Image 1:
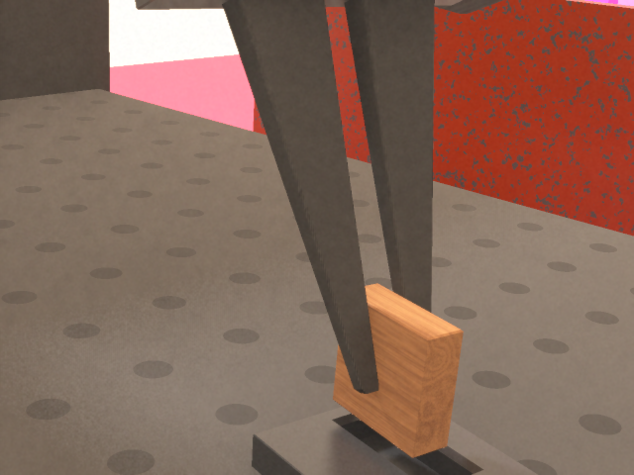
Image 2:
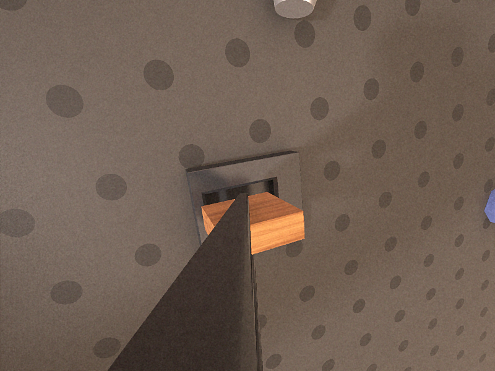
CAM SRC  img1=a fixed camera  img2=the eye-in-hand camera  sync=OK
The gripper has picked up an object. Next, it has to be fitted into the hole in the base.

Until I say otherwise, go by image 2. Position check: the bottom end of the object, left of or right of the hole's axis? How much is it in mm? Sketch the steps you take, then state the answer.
Leading end at (236, 209), hole at (243, 201)
Gap along the axis ≈ 4.9 mm
Pushed straight in, it lands at (234, 207)
Its miss has a component of 9.1 px left
Scale that way ≈ 1.59 px/mm
Offset = 9.1 / 1.59 = 5.7 mm
Final answer: 5.7 mm left
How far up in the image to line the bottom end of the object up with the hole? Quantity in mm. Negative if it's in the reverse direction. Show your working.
Leading end at (236, 209), hole at (243, 201)
Gap along the axis ≈ 4.9 mm
Pushed straight in, it lands at (234, 207)
Its miss has a component of 5.0 px down in the image
Scale that way ≈ 1.58 px/mm
Offset = 5.0 / 1.58 = 3.2 mm
Final answer: 3.2
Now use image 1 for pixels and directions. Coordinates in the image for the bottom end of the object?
(387, 423)
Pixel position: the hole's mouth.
(404, 443)
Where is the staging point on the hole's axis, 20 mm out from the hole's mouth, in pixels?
(410, 386)
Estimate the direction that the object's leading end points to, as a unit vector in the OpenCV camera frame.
[-0.08, 0.94, 0.33]
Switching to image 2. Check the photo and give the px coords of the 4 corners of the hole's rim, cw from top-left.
(205, 195), (274, 180), (276, 206), (210, 223)
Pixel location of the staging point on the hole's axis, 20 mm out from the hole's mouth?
(255, 211)
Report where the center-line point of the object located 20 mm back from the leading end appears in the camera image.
(249, 221)
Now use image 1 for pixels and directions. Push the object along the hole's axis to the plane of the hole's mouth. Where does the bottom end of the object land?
(386, 437)
